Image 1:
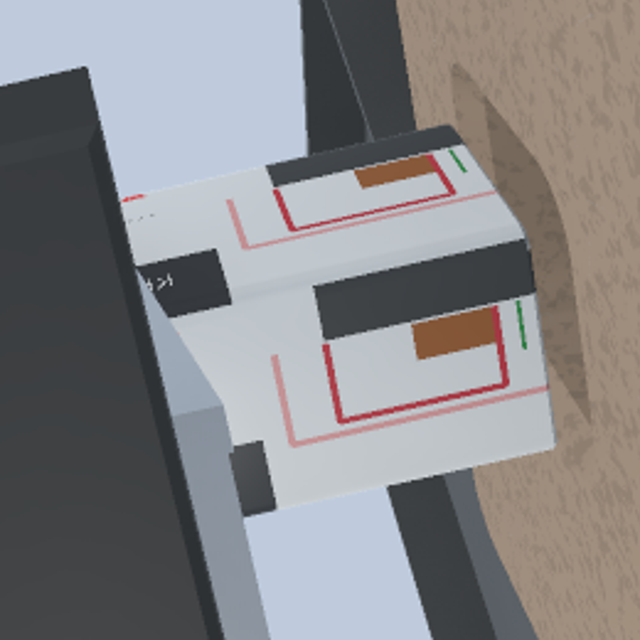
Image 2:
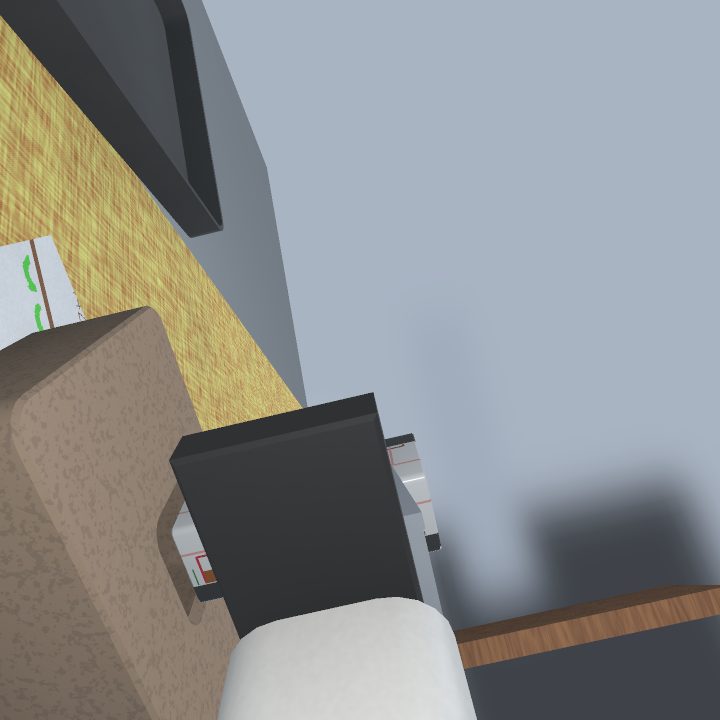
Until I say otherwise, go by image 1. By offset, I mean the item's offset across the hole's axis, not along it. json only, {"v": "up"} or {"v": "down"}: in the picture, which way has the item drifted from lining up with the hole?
{"v": "down"}
